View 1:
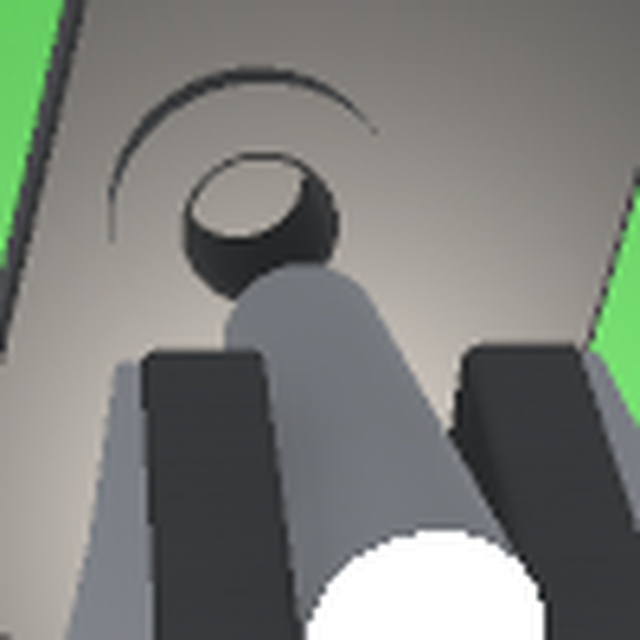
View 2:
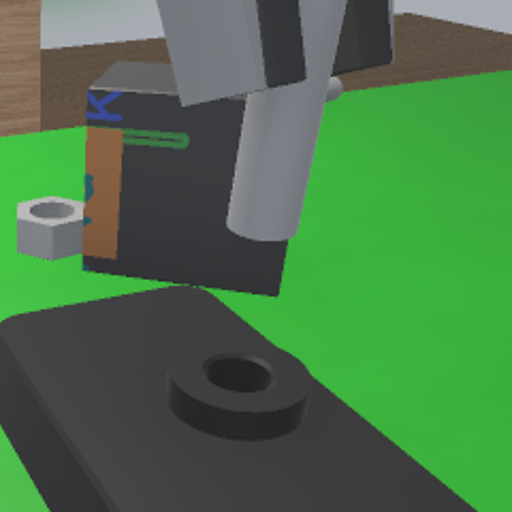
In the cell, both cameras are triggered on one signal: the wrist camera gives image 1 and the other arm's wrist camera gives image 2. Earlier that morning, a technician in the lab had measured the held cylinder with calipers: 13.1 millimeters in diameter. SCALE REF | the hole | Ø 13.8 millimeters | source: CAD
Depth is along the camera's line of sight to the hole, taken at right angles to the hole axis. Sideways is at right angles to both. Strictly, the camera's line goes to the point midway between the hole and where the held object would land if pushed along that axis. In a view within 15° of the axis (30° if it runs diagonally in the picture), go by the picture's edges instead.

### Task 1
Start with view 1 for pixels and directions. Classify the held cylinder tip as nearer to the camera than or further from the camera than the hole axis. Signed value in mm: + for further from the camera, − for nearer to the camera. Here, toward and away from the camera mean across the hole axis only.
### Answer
0.0
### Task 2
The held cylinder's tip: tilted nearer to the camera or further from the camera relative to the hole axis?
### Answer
further
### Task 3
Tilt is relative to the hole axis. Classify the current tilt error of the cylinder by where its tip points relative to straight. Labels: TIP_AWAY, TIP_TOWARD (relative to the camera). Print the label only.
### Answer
TIP_AWAY
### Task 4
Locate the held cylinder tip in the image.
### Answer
(302, 341)
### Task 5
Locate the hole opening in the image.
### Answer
(260, 229)
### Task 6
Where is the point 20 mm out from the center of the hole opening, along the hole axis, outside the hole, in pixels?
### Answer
(285, 292)
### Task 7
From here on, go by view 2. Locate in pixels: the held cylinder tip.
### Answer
(261, 226)
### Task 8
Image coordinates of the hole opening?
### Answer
(239, 372)
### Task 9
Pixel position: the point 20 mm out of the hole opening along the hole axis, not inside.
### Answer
(252, 286)
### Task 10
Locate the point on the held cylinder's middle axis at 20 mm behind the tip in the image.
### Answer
(281, 121)
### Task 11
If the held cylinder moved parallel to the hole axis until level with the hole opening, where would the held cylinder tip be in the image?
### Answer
(239, 371)
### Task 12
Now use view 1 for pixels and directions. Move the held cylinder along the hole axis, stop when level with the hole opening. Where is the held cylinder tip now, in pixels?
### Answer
(259, 229)
